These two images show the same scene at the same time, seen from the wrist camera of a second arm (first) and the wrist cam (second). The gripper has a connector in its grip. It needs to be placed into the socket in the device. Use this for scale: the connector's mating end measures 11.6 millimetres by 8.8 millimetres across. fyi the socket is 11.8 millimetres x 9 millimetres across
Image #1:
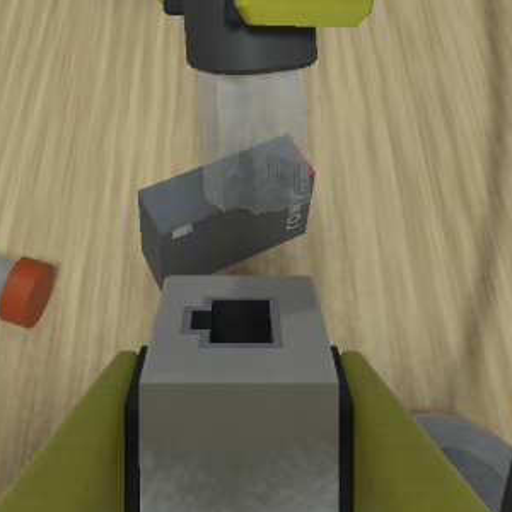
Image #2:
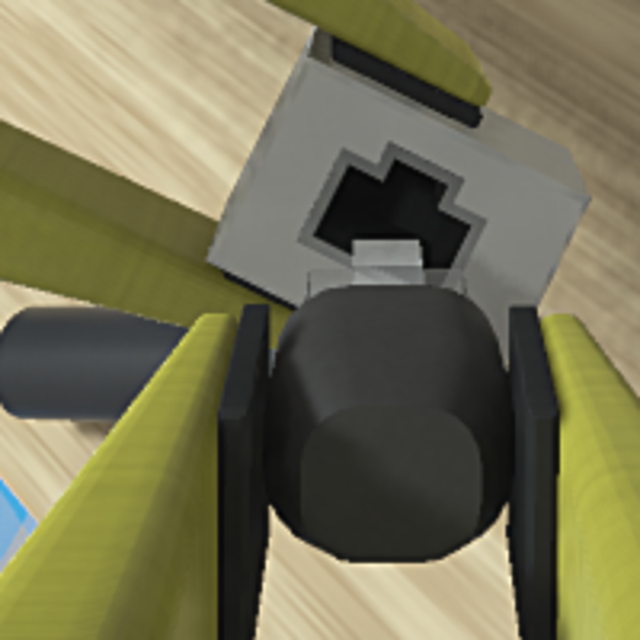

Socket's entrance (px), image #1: (240, 320)
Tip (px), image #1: (258, 197)
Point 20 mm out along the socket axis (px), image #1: (240, 143)
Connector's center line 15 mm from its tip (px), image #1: (251, 65)
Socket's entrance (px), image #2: (392, 230)
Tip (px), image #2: (385, 312)
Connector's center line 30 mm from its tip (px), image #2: (390, 468)
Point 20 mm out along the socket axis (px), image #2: (393, 315)
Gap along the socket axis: 13.8 mm
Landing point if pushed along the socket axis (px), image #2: (385, 254)
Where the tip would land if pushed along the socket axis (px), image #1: (258, 318)
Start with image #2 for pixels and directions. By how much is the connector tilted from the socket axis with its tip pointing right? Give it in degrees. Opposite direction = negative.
0
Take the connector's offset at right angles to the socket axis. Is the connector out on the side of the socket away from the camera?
Yes
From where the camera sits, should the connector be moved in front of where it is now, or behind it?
in front
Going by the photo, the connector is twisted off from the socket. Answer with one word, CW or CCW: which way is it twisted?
CCW
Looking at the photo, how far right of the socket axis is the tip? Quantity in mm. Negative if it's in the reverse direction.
-0.6
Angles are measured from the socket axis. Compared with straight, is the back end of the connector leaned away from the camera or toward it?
Toward the camera
